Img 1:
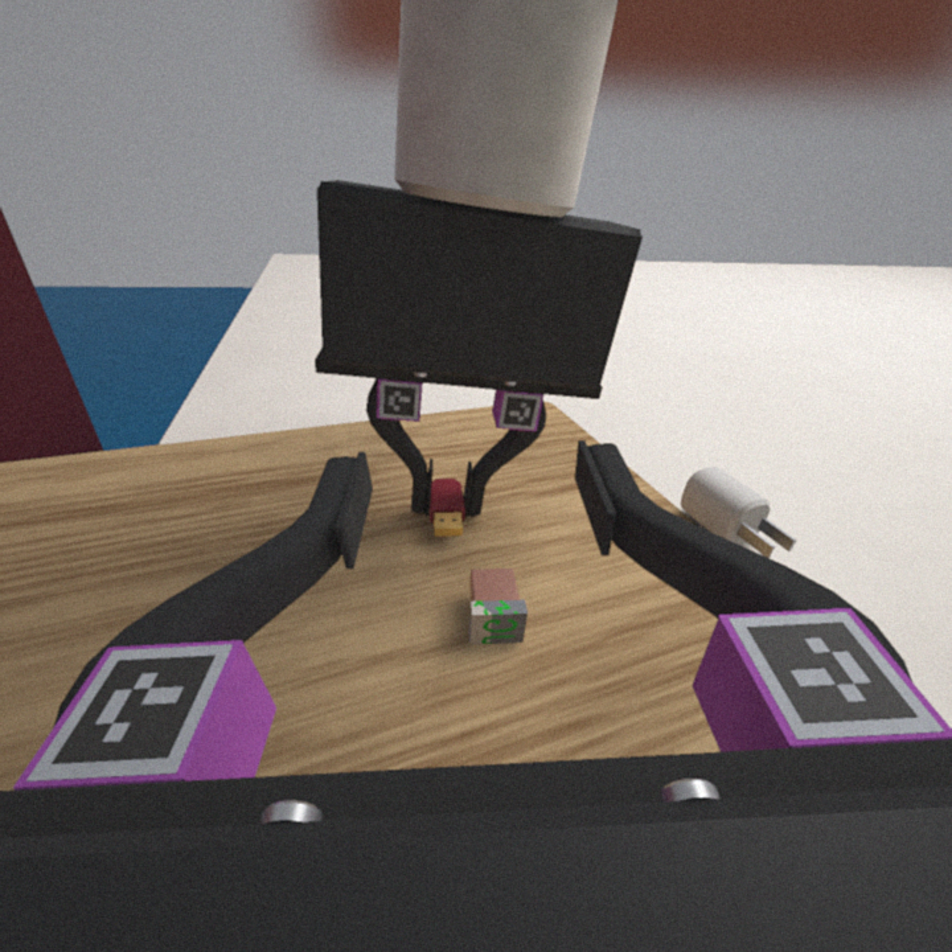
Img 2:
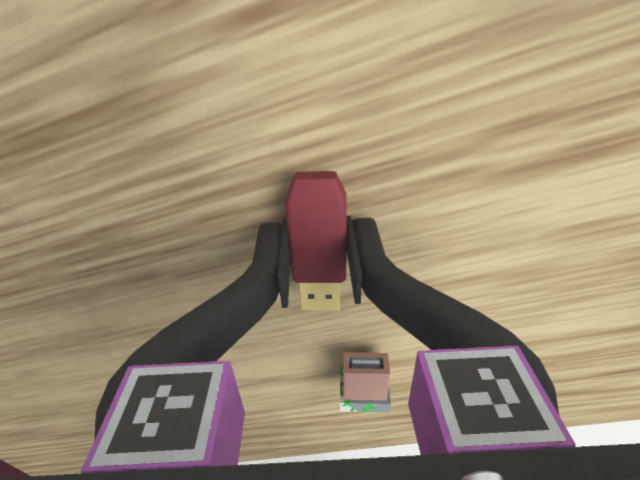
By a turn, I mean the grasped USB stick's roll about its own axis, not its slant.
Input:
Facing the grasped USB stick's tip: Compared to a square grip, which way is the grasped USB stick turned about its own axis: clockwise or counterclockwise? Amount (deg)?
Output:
counterclockwise, 5 deg

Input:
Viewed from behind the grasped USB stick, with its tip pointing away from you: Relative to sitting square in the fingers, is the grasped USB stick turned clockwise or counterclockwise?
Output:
clockwise

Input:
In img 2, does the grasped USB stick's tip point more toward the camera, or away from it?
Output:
away

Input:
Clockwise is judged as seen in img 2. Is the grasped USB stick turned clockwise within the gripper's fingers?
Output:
yes
